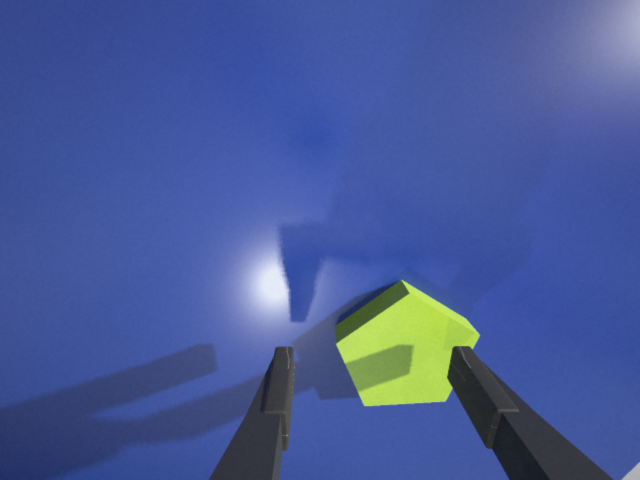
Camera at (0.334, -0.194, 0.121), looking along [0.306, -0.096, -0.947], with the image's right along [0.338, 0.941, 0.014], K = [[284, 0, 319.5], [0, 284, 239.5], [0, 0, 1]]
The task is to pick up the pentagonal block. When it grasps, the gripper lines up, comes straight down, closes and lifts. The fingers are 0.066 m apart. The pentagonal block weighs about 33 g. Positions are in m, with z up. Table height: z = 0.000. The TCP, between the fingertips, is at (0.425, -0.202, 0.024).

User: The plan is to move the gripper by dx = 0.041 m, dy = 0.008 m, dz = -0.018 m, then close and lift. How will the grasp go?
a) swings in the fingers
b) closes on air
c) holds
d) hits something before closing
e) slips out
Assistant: c

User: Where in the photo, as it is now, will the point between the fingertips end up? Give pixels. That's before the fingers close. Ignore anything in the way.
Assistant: (401, 391)

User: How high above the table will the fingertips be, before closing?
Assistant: 0.006 m

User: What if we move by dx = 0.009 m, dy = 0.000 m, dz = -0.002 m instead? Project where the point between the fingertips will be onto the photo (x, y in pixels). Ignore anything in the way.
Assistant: (376, 374)

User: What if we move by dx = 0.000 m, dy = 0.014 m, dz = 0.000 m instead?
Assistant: (405, 352)
